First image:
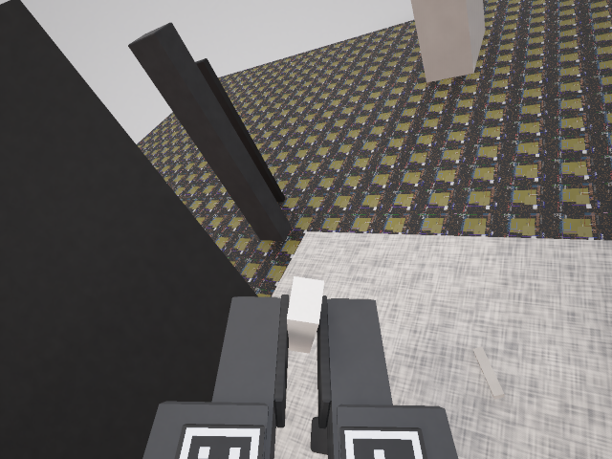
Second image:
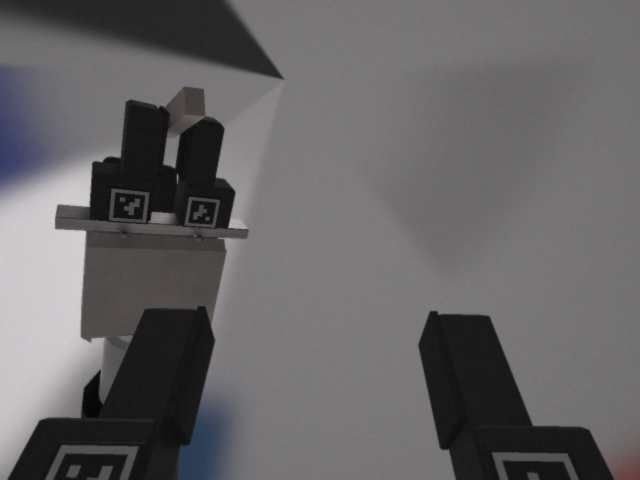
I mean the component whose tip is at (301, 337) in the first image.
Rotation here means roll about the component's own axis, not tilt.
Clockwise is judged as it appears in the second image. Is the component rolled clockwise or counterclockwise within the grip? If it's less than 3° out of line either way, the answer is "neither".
Counterclockwise
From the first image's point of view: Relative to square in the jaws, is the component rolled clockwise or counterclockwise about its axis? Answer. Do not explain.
Clockwise
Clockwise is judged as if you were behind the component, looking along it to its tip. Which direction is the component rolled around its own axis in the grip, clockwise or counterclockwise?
Clockwise
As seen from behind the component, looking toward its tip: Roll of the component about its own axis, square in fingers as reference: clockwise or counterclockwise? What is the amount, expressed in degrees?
Clockwise, 7°
